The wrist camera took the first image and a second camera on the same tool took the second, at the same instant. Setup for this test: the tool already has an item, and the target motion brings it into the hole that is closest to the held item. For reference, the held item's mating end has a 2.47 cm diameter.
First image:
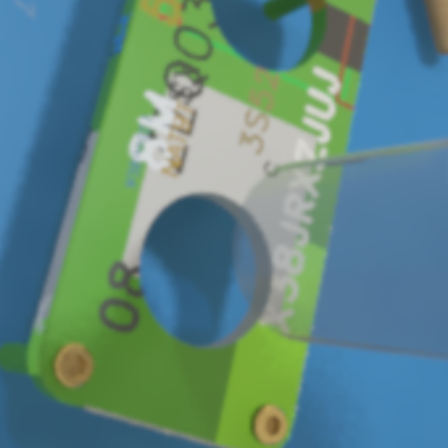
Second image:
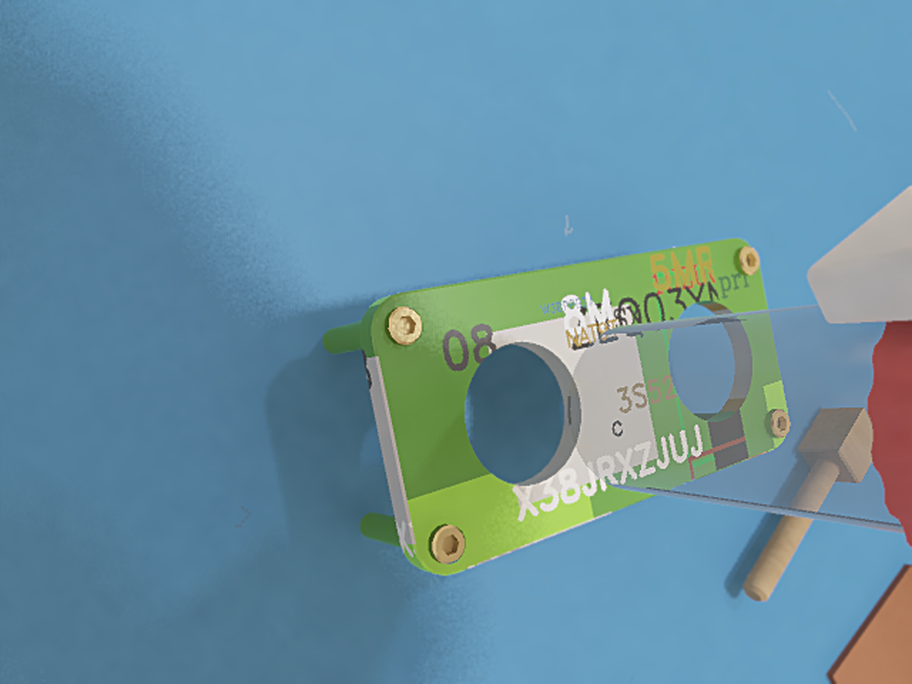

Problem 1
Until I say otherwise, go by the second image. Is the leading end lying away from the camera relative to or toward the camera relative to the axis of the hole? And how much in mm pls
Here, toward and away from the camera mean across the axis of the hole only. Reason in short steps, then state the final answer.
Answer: The second image: leading end at (629, 406), hole at (525, 413)
The first image: leading end at (304, 250), hole at (208, 269)
Let g be the gap along the axis, d the offset away from the second image's camera, and s the offset downward in the second image
s ≈ -0.7 mm
In the second image it looks 15.7 mm out along the axis: 0.59 g + 0.81 d = 15.7
In the first image it looks -1.4 mm across the axis (down is positive): -0.84 d + 0.55 s = -1.4
Solving: g = 25.0 mm, d = 1.2 mm
Answer: away, 1.2 mm

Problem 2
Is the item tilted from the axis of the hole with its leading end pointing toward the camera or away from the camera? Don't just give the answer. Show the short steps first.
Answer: If it were straight, the item would be seen about 43° from end-on
It's seen about 41° from end-on
Its tail end leans 43 - 41 = 2° toward the camera, so its leading end points away from the camera
Answer: away

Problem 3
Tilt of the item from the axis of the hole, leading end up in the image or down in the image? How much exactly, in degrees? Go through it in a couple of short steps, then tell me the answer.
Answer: Leading end at (629, 406)
30 mm back along its center line: (799, 410)
If it were straight, that would be at (805, 402)
The difference has a component of 7.9 px down in the image
At about 8.44 px/mm, that's 7.9 / 8.44 = 0.9 mm
Its tail end leans asin(0.9 / 30) = 2° that way, so its leading end points up in the image
Answer: up, 2°

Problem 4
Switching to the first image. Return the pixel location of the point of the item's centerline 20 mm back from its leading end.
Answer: (411, 249)

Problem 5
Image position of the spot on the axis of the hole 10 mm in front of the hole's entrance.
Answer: (243, 266)

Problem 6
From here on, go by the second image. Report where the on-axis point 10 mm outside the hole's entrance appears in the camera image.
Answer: (561, 412)

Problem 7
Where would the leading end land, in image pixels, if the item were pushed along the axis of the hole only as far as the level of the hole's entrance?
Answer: (531, 409)

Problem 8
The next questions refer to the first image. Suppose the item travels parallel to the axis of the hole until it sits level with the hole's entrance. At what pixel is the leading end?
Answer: (208, 260)
